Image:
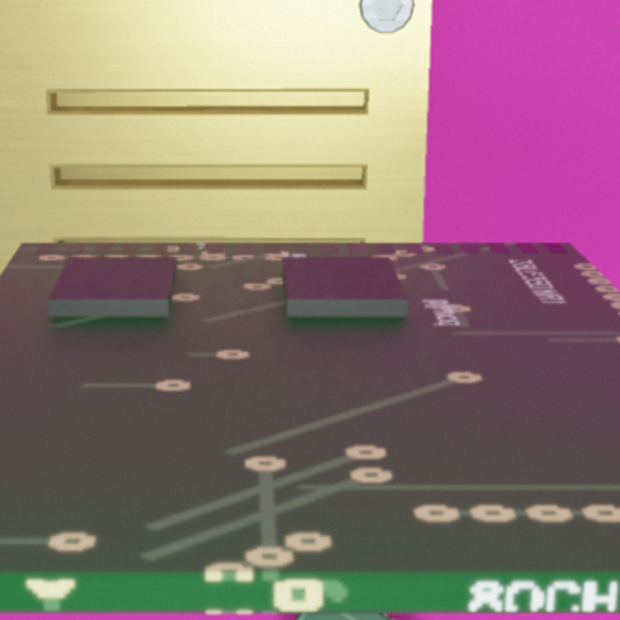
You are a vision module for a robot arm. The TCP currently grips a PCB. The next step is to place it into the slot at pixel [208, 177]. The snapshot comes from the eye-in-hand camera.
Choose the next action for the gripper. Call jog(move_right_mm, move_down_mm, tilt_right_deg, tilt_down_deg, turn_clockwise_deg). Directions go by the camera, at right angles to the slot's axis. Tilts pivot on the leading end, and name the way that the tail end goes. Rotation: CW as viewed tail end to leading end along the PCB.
jog(-11.9, 8.4, -2, 0, 0)
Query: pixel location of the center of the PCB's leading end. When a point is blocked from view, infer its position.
(295, 253)
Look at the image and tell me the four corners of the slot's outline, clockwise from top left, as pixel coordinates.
(53, 168), (363, 168), (363, 185), (54, 185)
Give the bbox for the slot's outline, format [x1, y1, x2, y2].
[53, 168, 363, 185]
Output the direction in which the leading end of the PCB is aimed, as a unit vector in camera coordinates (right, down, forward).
[0.00, -0.37, 0.93]
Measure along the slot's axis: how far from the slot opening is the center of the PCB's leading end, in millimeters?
Hard to tell from nearly end-on: about 78 to 99 mm. A side view would settle it.
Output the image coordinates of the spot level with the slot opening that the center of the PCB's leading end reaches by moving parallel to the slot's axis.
(300, 110)
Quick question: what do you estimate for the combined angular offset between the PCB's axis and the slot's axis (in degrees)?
2°
